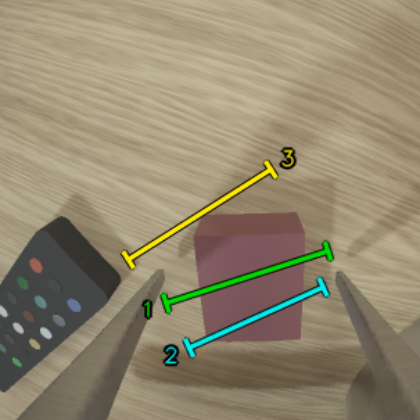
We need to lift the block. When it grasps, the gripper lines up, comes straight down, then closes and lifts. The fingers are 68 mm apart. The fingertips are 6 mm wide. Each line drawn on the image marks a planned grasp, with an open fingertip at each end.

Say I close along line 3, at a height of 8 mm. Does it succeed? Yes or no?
No
